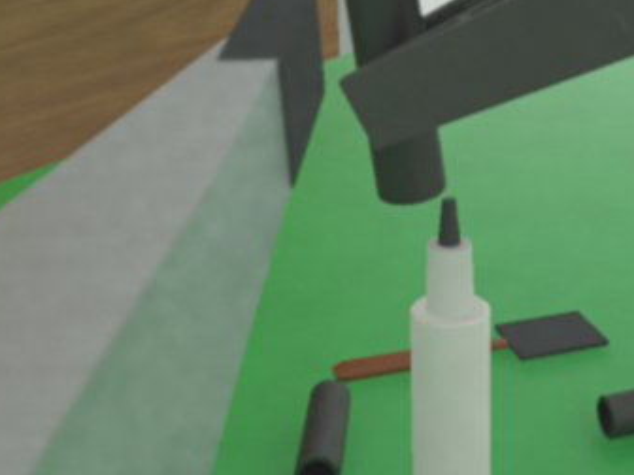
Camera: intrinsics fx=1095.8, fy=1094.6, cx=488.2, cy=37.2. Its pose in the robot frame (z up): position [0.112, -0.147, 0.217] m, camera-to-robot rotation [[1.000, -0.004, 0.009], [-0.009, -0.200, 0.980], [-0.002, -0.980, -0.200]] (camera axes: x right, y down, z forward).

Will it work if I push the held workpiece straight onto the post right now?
Not yet. Swing the held workpiece's rear end 7 degrees right and 6 degrees to the far side, pivoting on its bottom. Shift the held workpiece 0.008 m right. Then push it straight on.
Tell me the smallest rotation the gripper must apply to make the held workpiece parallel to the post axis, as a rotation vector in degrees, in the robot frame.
[-6, 7, 0]
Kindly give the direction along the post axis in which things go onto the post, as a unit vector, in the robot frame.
[0.00, 0.00, -1.00]
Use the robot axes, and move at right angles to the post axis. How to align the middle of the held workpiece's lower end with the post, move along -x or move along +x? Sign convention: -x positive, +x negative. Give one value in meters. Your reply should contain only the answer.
-0.008
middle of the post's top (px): [448, 199]
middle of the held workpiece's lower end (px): [412, 190]
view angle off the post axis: 70 degrees
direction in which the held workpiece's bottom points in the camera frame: [0.12, 0.94, 0.31]
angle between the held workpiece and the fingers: 70 degrees
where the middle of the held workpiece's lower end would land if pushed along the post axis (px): [412, 199]
